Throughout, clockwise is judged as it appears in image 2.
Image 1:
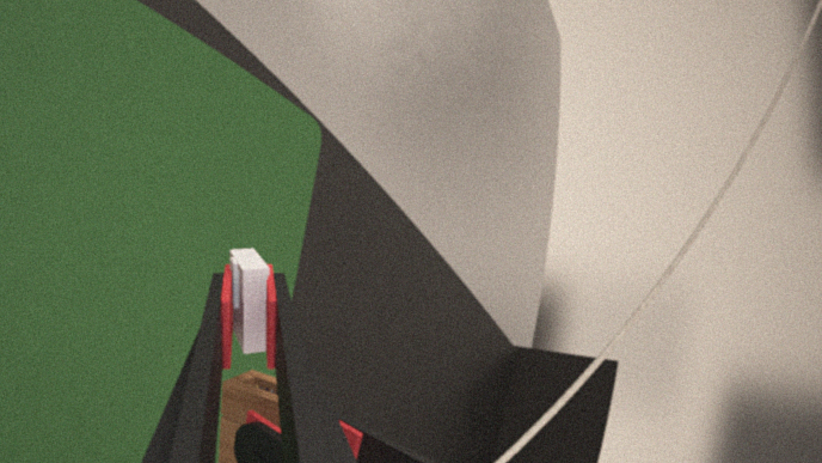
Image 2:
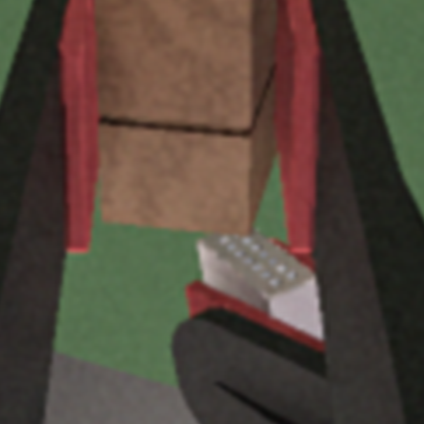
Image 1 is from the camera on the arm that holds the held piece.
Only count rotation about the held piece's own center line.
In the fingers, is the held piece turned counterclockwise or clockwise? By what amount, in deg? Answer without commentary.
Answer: Clockwise, 12 deg

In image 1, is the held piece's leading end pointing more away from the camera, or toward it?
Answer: Away

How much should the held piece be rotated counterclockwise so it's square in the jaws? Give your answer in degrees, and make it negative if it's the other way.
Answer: +12
